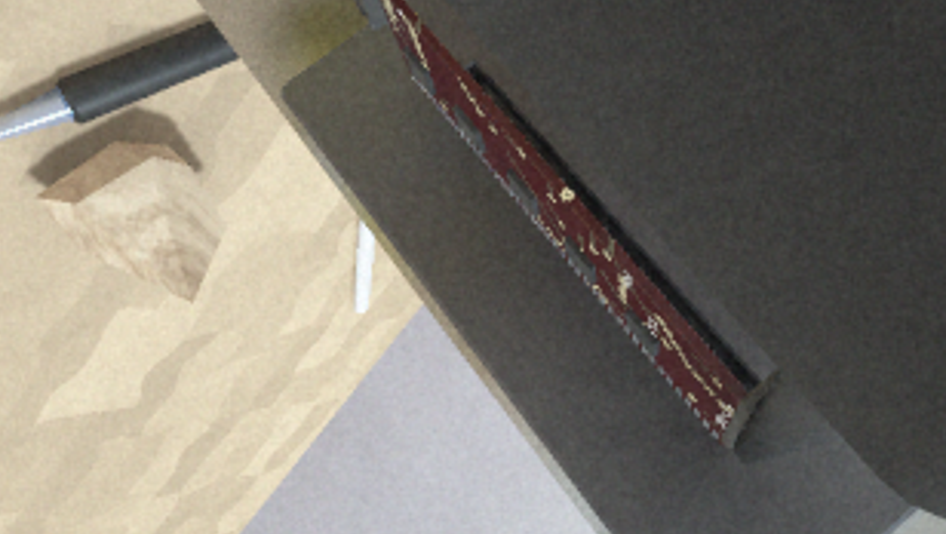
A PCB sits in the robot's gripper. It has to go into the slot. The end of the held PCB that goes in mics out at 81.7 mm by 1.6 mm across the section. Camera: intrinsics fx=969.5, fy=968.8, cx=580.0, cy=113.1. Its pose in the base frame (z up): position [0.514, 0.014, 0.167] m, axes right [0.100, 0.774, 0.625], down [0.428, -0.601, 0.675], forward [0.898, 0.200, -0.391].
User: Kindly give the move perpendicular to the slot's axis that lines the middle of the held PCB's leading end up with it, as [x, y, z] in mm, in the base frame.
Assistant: [0.0, 8.7, 4.7]

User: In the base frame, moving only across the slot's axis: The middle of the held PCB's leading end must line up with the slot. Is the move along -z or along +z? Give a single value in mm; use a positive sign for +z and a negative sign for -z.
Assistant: 4.7

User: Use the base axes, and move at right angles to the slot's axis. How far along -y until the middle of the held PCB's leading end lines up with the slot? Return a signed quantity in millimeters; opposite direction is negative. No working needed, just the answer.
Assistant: -8.7

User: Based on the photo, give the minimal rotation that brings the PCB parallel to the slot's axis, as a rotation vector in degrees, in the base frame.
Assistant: [0, -1, 3]

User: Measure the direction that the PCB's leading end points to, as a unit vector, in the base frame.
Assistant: [1.00, -0.06, -0.01]

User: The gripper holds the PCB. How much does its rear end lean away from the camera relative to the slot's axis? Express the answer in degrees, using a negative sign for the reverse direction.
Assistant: 0.6

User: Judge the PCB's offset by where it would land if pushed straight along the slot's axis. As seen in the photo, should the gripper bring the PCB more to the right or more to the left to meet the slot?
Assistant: It should bring it more to the right.

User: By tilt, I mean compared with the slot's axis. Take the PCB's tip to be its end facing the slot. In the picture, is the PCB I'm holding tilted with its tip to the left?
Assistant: Yes

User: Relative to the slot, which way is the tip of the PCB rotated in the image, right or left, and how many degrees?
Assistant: Left, 3.0 degrees
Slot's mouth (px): (614, 229)
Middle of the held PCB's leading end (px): (555, 240)
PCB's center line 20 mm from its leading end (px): (545, 194)
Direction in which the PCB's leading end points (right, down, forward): [0.05, 0.45, 0.89]
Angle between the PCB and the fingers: 2.7 degrees
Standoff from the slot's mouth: 0.7 mm
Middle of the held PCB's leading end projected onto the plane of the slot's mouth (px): (556, 241)
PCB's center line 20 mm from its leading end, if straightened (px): (539, 197)
